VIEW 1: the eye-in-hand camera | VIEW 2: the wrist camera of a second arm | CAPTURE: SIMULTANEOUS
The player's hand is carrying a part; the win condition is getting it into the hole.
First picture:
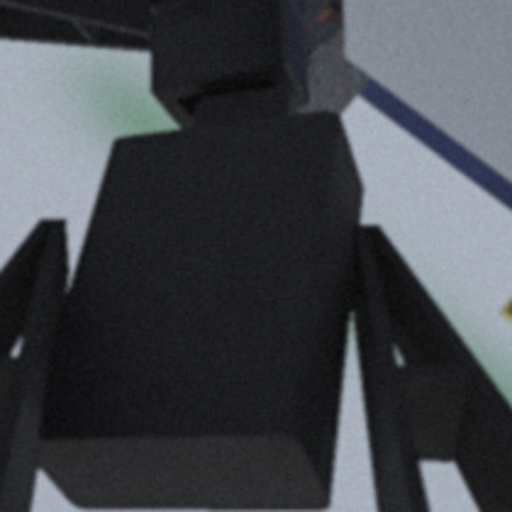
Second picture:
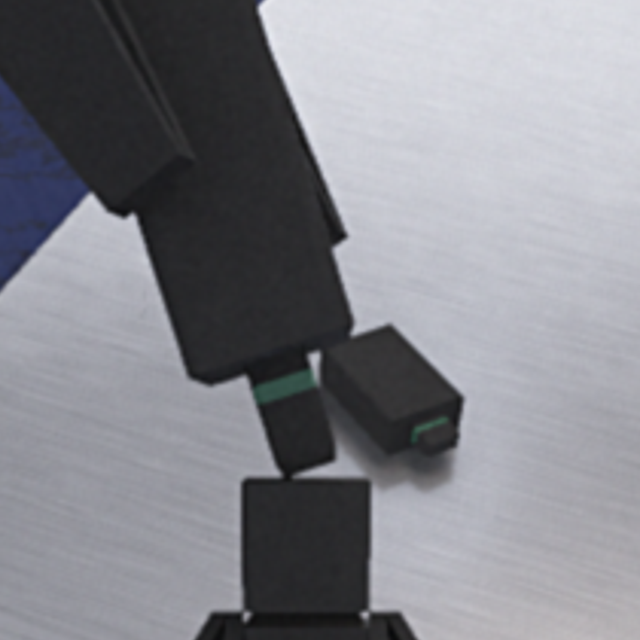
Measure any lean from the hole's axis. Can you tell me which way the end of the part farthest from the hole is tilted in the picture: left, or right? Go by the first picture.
Left
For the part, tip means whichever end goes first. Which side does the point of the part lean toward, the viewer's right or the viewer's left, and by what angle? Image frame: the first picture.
The viewer's right, 9°
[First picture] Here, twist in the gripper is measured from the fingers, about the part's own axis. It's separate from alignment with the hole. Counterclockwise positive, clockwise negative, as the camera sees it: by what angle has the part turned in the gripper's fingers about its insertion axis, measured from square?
19°
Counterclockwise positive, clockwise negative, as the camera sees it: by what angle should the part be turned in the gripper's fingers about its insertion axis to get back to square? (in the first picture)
-19°
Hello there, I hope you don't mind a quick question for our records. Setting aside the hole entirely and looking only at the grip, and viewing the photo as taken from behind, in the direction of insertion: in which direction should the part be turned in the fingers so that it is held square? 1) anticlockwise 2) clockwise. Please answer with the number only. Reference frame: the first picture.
2
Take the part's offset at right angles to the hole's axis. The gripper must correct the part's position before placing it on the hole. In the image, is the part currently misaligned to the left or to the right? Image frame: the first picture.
To the right
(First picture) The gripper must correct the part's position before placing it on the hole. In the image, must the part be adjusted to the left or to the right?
To the left
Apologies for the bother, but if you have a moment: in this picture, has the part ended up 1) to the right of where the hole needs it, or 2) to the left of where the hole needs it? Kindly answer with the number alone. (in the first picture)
1
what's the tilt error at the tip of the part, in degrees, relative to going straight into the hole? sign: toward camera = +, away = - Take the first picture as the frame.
-16°
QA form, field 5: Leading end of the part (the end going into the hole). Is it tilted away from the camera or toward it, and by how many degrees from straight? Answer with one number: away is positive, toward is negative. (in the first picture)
16°
